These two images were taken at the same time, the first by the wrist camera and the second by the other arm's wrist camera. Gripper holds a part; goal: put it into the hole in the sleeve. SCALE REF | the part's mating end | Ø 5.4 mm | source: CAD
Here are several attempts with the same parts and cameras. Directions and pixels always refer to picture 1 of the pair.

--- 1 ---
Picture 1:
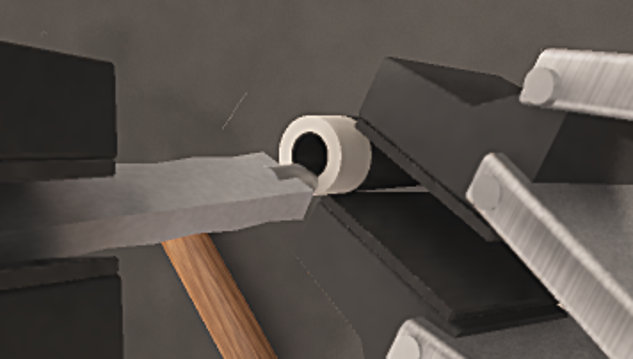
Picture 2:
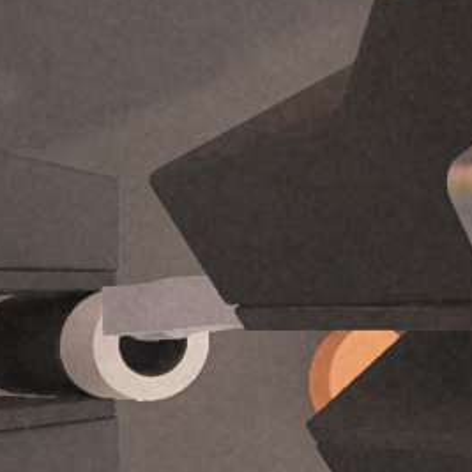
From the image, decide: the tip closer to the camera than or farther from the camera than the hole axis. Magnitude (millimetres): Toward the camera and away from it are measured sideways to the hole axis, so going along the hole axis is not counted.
0.2 mm closer
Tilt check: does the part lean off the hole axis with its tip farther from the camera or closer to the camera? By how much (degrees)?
1° closer
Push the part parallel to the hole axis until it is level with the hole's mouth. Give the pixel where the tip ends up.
[311, 181]

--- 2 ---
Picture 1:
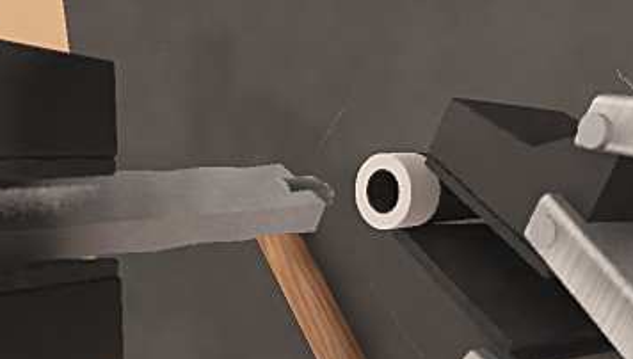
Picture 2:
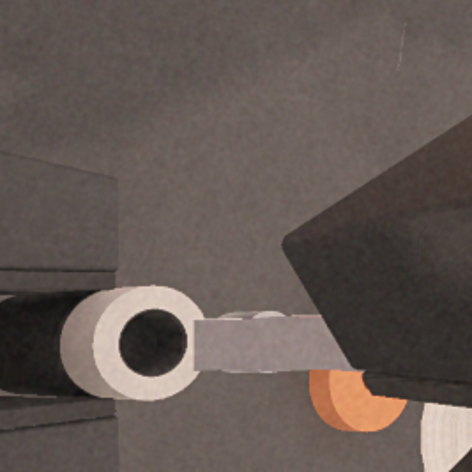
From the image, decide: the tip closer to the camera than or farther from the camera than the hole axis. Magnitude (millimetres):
0.0 mm
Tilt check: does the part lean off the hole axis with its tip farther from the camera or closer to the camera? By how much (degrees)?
0°
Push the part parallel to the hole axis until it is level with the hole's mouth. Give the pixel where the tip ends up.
[382, 191]

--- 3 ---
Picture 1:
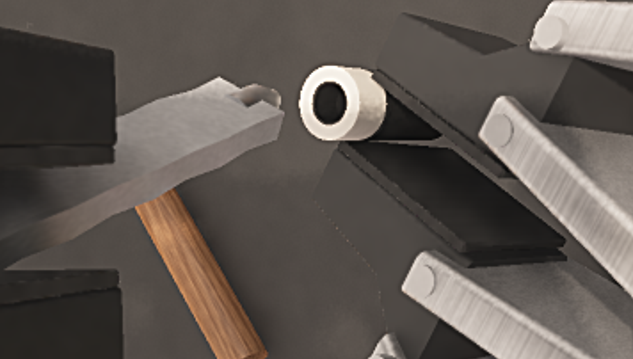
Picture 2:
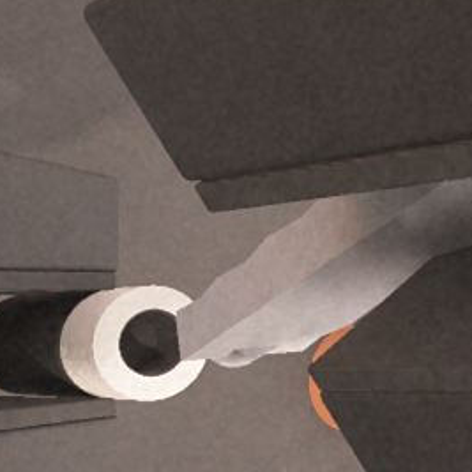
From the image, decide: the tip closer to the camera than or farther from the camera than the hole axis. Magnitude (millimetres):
0.1 mm farther
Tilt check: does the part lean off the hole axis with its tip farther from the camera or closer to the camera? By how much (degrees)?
7° farther
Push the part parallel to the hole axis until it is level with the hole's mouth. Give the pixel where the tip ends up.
[329, 101]

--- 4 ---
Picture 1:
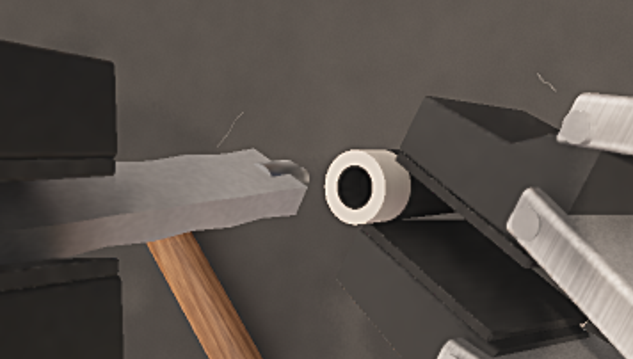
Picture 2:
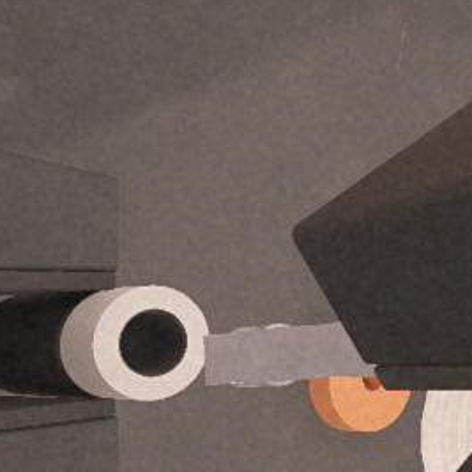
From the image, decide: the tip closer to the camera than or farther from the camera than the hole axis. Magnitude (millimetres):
0.1 mm closer
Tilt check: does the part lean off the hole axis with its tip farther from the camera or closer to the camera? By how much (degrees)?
0°
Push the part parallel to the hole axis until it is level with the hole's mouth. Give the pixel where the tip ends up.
[354, 175]
